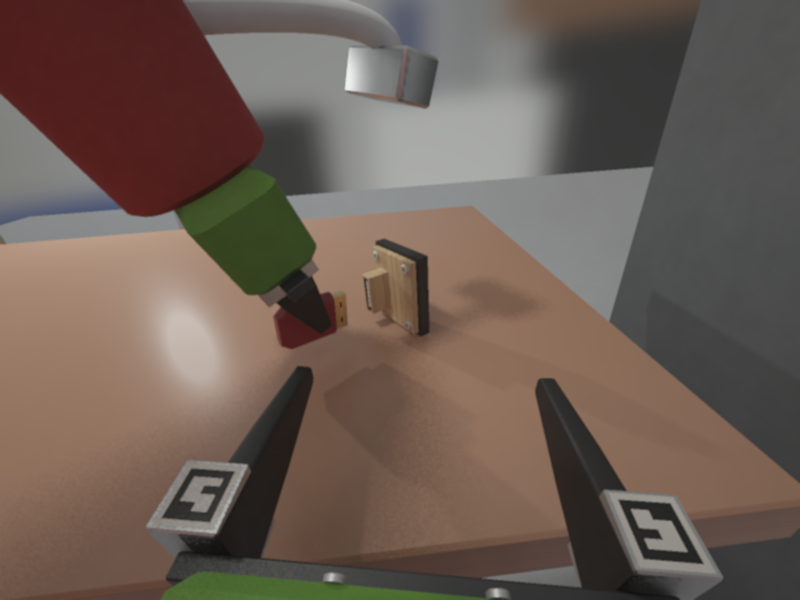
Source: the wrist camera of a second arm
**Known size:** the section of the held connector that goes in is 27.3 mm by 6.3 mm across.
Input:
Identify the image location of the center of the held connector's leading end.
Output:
(345, 308)

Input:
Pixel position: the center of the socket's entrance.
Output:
(367, 294)

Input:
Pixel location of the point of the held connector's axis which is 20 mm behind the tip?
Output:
(318, 317)

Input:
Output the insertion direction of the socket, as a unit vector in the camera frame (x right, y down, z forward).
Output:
[0.80, -0.33, 0.50]

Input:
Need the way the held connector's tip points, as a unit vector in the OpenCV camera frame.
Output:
[0.79, -0.29, 0.54]

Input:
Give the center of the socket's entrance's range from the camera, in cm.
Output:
25.5 cm

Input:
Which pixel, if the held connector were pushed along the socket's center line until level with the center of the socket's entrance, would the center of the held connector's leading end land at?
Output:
(372, 297)

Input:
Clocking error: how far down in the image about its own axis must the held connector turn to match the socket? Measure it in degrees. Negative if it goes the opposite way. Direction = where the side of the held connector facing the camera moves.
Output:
-4

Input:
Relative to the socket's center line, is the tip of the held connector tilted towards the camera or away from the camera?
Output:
Away

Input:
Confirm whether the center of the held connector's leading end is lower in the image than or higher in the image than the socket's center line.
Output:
Lower

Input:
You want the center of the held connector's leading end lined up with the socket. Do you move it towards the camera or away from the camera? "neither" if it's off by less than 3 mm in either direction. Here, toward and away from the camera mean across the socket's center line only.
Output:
Away

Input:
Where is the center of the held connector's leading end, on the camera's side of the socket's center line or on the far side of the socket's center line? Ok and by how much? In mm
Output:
6.8 mm to the camera's side
